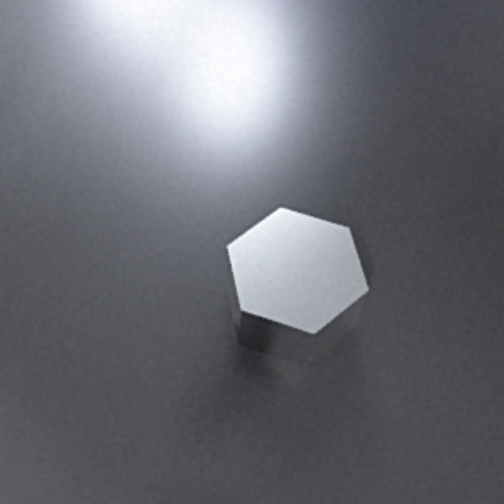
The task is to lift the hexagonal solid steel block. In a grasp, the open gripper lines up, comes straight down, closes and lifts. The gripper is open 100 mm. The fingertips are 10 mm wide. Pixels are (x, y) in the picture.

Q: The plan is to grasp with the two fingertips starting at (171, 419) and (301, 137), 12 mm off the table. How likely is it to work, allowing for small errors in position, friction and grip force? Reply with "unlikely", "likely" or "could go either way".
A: could go either way
